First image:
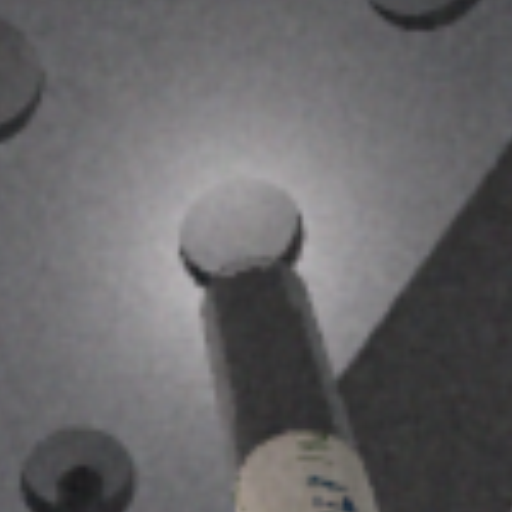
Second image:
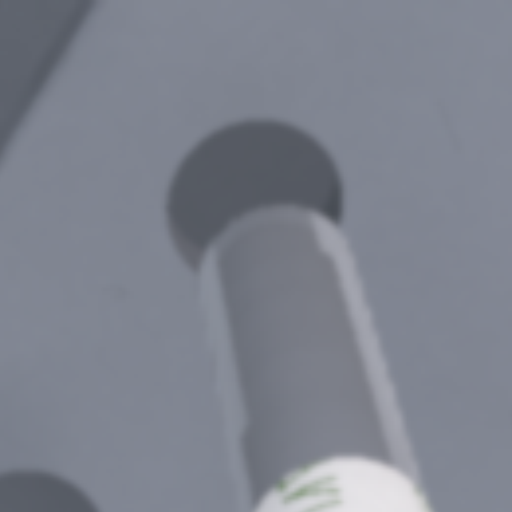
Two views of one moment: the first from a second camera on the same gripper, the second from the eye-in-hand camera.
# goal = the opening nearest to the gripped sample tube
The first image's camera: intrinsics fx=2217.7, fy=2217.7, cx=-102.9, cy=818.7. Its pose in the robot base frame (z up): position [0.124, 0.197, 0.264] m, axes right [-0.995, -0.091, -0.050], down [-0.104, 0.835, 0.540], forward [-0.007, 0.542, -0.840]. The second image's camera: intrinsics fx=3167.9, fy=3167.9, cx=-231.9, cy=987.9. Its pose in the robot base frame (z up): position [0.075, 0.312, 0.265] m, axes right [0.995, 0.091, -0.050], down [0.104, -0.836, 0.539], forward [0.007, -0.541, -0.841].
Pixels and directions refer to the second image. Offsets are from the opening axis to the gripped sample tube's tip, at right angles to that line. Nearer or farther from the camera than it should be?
nearer

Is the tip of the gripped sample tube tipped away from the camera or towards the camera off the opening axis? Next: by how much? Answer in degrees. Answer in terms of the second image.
0°

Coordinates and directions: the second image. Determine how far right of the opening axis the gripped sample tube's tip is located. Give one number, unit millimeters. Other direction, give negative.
0.2

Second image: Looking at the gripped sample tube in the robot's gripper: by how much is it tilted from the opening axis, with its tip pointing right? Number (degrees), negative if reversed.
0

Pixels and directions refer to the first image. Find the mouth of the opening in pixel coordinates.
(241,239)

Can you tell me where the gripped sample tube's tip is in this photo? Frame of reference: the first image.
(253,304)

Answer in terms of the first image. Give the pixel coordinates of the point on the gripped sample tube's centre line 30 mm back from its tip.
(292,462)

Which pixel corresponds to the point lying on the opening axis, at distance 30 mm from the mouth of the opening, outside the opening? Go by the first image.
(275,376)

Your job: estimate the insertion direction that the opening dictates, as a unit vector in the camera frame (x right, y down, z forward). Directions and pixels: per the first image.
[0.05, -0.54, 0.84]

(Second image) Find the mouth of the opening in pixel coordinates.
(254,206)

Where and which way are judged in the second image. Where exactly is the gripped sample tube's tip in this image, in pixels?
(275,273)

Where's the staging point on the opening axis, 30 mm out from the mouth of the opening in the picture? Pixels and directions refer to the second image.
(302,406)

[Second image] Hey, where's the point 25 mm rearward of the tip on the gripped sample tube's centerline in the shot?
(319,458)

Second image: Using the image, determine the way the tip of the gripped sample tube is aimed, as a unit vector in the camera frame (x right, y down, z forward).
[0.05, -0.54, 0.84]

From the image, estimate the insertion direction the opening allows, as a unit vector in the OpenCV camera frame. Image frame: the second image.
[0.05, -0.54, 0.84]

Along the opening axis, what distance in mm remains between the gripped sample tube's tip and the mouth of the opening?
13.2 mm

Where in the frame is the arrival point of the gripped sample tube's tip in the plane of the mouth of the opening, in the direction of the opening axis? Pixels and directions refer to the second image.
(255,193)

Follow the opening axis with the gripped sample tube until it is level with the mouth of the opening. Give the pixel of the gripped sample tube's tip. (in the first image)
(240,248)

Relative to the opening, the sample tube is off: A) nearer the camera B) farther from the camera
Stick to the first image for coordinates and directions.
B

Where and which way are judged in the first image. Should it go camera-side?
Yes.

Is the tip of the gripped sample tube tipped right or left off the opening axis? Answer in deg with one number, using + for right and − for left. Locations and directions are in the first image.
0
